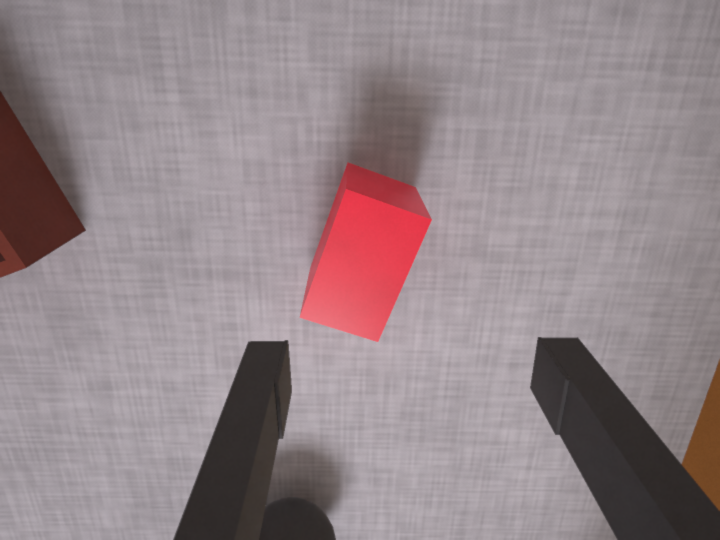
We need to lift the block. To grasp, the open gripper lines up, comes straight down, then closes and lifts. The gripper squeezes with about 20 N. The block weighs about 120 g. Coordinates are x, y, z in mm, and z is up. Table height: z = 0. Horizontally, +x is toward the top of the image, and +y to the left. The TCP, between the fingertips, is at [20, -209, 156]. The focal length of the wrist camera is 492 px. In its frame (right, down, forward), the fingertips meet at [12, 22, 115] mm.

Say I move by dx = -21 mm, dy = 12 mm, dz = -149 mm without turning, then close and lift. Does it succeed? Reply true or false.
true
